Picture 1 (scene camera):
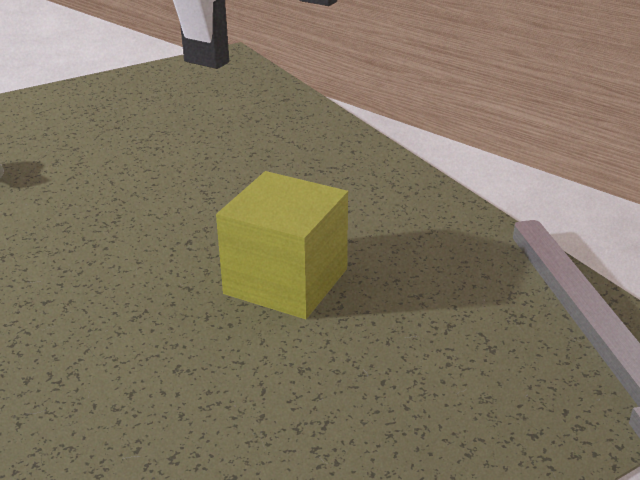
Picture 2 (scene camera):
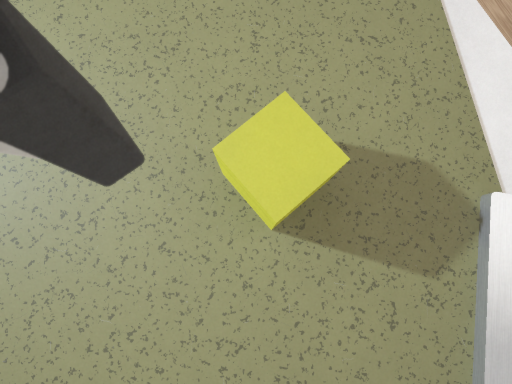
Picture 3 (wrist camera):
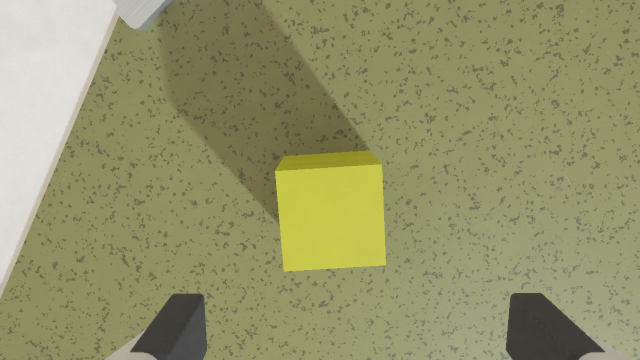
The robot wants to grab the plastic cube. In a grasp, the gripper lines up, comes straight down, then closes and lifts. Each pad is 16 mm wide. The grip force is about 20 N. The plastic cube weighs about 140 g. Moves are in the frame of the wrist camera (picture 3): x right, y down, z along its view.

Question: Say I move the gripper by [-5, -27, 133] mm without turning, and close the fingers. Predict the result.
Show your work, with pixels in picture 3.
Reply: Open fingertips: [254, 205] and [403, 205]
Their height above the table: 19 mm
Way in: clear.
The fingers overlap it by 36 mm from their tips.
Width at the pads: 54 mm
Once gripped, the pads press on it head-on.
Weight: about 140 g
Center of mass: [330, 205], 2 mm horizontally from the middle of where it's gripped
The pads can hold that.
Answer: It's held firmly, and lifts cleanly.

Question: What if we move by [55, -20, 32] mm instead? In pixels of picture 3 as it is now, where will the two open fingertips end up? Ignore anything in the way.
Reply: [377, 240] and [619, 239]

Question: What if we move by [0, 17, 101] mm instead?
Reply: [256, 291] and [424, 291]
